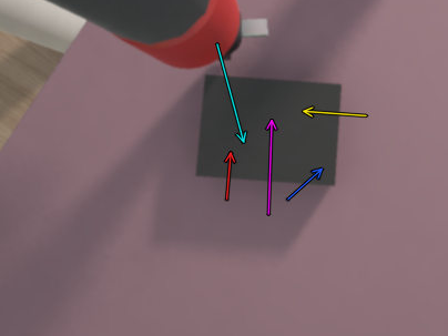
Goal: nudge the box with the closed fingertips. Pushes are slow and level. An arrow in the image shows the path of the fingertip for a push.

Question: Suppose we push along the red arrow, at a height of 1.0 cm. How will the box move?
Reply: It slides, and turns clockwise by about 15° (seen from above).
